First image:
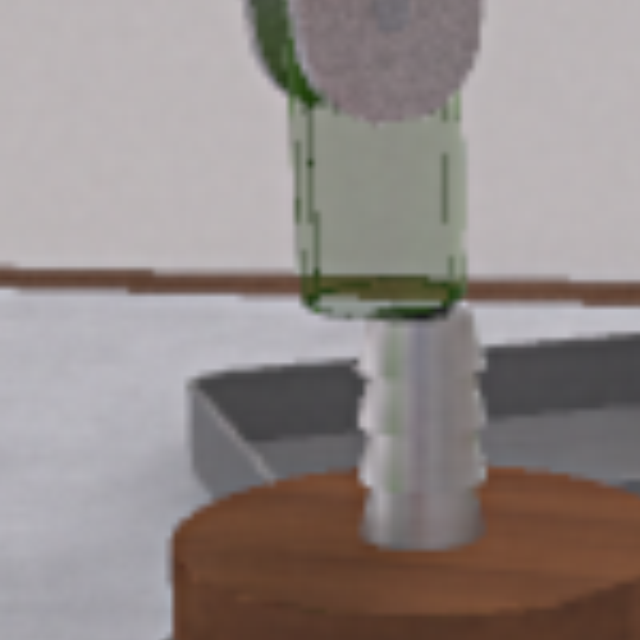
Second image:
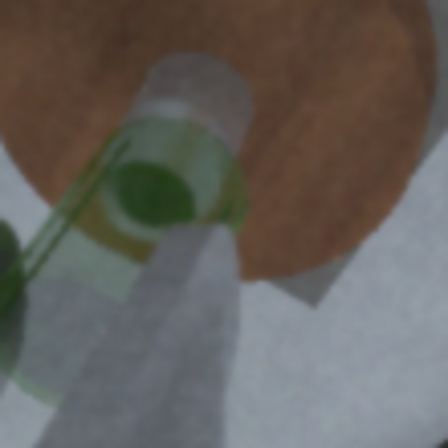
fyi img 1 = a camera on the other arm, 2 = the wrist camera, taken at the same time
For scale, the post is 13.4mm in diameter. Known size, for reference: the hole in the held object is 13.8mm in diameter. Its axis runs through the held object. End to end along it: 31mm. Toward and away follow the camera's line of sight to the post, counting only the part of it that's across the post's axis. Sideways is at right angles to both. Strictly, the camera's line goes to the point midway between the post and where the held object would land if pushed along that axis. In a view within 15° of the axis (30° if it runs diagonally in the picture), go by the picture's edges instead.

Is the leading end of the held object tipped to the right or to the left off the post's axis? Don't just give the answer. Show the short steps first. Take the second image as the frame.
Leading end at [172, 185]
30 mm back along its center line: [76, 336]
If it were straight, that would be at [94, 347]
The difference has a component of 21.2 px to the left
At about 10.95 px/mm, that's 21.2 / 10.95 = 1.9 mm
Its tail end leans asin(1.9 / 30) = 4° that way, so its leading end points to the right
So: Right
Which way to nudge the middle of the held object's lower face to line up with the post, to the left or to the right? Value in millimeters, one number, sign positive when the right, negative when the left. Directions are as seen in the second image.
-1.5
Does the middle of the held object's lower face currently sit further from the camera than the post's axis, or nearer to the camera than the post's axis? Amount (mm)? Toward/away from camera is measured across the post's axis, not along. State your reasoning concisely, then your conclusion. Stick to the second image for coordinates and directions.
The second image: leading end at [172, 185], post at [148, 201]
The first image: leading end at [383, 298], post at [420, 312]
Let g be the gap along the axis, d the offset away from the second image's camera, and s the offset to the right in the second image
s ≈ 1.5 mm
In the second image it looks -2.7 mm out along the axis: 0.58 g + 0.82 d - 0.01 s = -2.7
In the first image it looks 1.6 mm out along the axis: 0.98 g - 0.04 d + 0.19 s = 1.6
Solving: g = 1.2 mm, d = -4.1 mm
So: 4.1 mm nearer
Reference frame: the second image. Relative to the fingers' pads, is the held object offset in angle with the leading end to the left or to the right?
Right
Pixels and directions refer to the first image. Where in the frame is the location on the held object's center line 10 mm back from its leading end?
[379, 200]
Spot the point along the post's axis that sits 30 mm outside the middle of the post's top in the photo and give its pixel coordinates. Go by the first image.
[416, 3]
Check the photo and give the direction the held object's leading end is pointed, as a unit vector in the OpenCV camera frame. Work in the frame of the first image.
[0.08, 0.91, 0.40]
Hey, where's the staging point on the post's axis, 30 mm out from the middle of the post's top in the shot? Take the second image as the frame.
[67, 363]
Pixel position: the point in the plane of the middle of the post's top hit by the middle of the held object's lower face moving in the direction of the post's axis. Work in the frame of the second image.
[175, 180]
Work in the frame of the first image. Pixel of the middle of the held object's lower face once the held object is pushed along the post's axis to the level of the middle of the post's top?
[383, 309]
